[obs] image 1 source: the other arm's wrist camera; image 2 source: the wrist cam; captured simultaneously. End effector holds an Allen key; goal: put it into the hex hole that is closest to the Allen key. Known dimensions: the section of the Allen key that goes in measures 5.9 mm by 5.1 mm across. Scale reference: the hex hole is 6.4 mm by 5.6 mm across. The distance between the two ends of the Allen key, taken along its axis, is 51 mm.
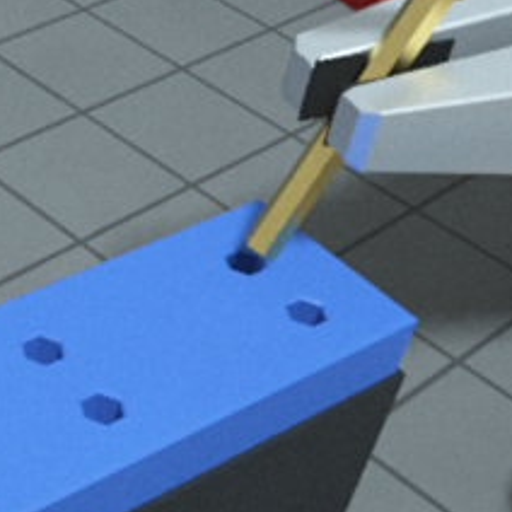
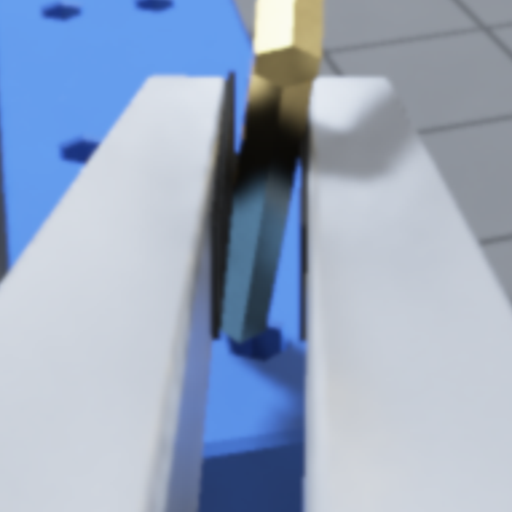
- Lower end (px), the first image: [258, 251]
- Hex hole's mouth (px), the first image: [244, 261]
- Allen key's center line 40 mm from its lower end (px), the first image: [413, 24]
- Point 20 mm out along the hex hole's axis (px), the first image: [275, 157]
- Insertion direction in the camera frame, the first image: [-0.07, 0.72, 0.69]
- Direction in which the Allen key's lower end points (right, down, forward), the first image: [-0.47, 0.79, 0.38]
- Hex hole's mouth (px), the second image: [257, 338]
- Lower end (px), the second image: [241, 315]
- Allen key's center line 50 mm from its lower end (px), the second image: [291, 17]
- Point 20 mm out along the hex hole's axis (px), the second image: [256, 157]
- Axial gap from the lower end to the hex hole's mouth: 3.1 mm
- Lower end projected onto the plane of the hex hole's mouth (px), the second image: [241, 342]
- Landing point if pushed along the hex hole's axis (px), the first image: [253, 266]
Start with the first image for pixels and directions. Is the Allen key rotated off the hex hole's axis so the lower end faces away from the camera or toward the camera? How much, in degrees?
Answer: Toward, 25°
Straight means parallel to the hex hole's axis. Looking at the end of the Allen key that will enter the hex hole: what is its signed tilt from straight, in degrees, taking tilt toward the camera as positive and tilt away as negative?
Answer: 25°
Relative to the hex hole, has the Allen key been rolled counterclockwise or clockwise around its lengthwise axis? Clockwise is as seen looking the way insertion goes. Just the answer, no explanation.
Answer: Clockwise
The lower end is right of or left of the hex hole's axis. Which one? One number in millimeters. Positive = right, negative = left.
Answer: 1.6
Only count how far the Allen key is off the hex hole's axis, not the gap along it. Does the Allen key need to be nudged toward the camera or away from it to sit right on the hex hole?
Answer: Away from it
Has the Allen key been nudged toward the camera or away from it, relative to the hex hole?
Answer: Toward it
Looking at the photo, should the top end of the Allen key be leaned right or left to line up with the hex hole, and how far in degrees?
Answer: Left, 17°
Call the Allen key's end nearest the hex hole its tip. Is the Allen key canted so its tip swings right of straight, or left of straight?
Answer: Left
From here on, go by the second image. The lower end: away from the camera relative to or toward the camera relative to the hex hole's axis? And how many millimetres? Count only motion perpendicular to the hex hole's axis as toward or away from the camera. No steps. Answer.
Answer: Toward, 0.7 mm
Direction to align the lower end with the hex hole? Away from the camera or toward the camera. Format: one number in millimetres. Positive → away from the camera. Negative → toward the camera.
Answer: 0.7
